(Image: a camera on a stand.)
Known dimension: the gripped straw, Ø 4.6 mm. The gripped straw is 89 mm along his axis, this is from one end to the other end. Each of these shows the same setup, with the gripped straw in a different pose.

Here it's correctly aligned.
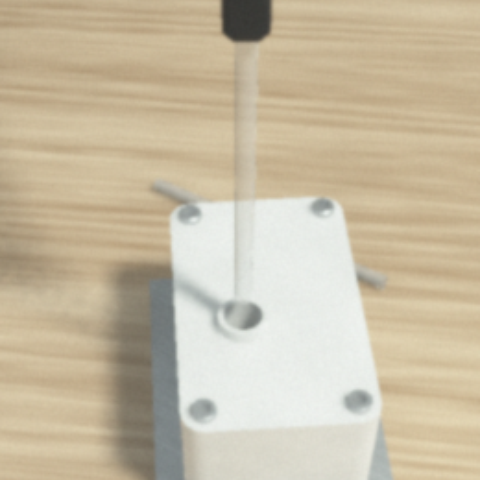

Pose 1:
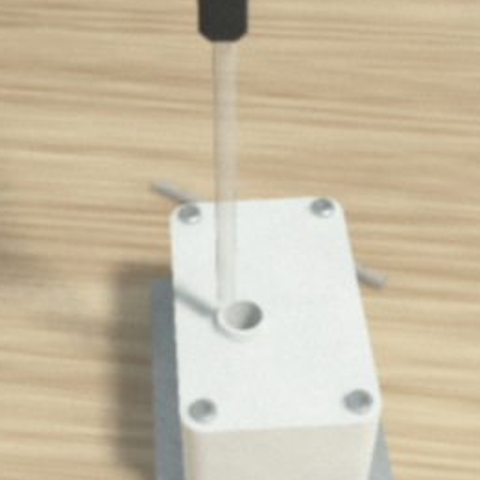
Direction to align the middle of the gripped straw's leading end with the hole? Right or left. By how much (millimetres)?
4 mm right
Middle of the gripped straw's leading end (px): (225, 297)
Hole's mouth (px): (243, 315)

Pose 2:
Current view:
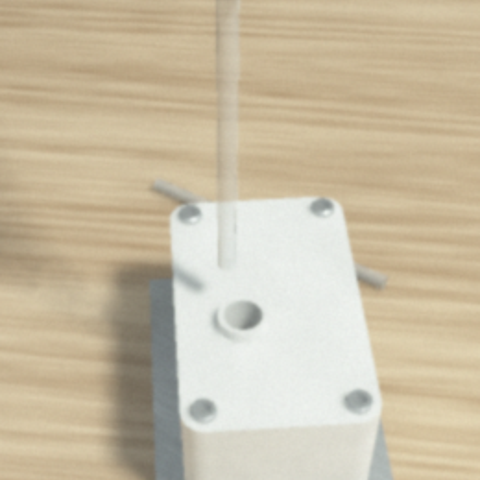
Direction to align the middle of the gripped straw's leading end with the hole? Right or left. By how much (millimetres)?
4 mm right
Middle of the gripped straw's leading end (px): (226, 264)
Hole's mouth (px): (243, 315)

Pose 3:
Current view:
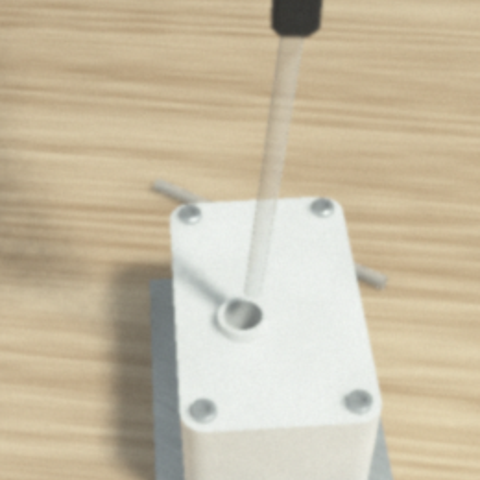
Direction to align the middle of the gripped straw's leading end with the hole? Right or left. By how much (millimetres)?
2 mm left
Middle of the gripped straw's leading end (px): (252, 291)
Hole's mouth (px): (243, 315)

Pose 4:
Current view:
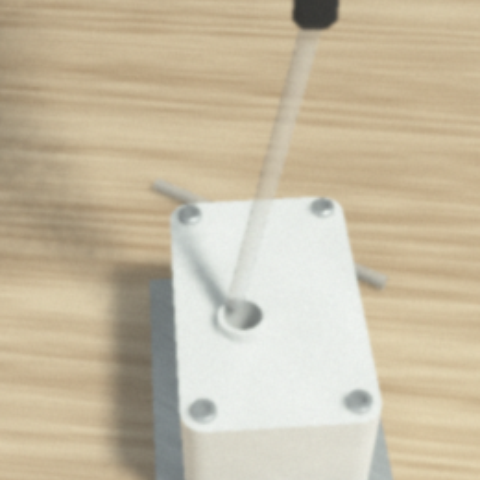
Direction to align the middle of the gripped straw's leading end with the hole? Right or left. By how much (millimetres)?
2 mm right
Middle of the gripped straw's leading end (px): (234, 303)
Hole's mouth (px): (243, 315)
